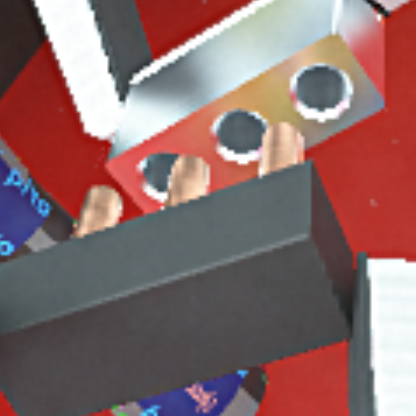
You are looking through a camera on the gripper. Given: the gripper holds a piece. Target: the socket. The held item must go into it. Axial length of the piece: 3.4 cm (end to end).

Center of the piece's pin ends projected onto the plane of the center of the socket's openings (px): [199, 131]
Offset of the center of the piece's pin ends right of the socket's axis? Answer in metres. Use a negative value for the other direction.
-0.0053
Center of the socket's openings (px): [241, 136]
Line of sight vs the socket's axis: 31.8 degrees
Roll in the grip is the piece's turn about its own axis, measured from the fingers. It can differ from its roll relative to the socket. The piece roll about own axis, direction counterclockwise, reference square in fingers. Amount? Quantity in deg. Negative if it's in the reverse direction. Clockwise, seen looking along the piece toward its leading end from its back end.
24.0
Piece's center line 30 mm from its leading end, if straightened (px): [157, 332]
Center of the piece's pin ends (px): [190, 172]
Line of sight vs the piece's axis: 30.0 degrees
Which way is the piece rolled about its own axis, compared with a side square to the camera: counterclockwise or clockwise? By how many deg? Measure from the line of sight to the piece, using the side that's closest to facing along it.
Counterclockwise, 33.6 degrees
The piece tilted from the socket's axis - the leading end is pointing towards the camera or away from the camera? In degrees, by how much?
Away, 3.9 degrees
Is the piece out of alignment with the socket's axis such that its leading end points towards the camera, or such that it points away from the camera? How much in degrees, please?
Away, 3.9 degrees
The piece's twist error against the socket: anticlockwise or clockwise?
The twist error is clockwise.
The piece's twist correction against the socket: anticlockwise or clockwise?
The twist correction is anticlockwise.
